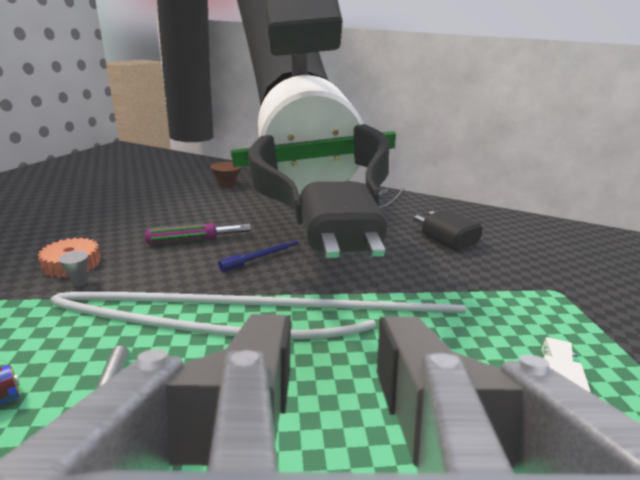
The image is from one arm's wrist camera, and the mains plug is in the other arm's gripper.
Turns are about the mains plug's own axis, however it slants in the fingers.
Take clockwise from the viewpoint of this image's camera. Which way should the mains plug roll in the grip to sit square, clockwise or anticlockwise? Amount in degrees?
Anticlockwise, 7.7°
